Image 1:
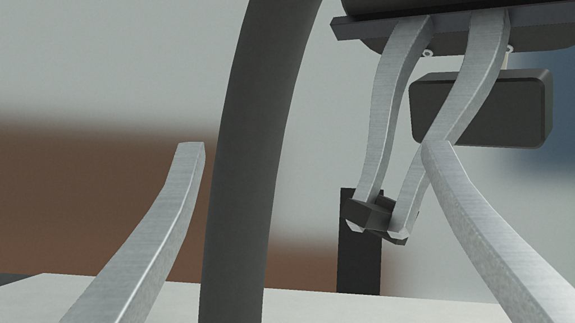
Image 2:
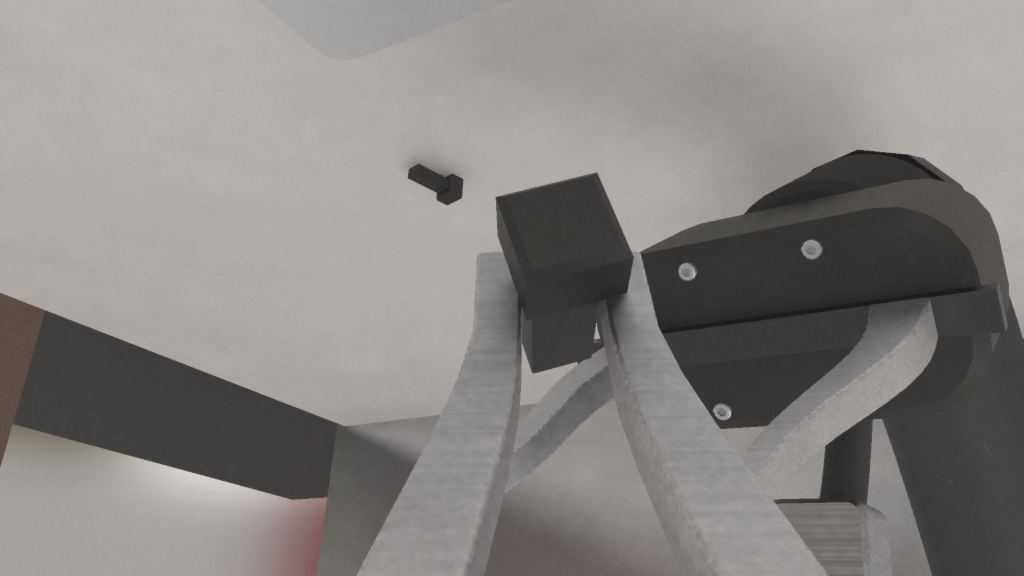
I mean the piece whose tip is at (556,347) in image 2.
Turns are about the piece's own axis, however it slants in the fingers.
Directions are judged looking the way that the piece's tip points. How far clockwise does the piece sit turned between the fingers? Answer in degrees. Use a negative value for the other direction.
-16

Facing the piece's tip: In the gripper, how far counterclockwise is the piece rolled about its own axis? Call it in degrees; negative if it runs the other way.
-16

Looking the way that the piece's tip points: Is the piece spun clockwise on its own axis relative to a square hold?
No
